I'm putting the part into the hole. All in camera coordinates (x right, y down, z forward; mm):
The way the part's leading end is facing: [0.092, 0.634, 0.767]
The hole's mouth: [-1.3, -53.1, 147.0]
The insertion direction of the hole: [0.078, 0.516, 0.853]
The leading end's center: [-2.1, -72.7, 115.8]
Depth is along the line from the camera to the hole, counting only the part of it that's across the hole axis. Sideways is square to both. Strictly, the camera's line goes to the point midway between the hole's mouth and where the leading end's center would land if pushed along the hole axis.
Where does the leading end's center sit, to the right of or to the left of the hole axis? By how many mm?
Right, 2 mm
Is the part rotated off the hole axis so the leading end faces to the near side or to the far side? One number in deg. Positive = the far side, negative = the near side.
-8
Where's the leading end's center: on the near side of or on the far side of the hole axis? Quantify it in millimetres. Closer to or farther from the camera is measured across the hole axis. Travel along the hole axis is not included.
0 mm
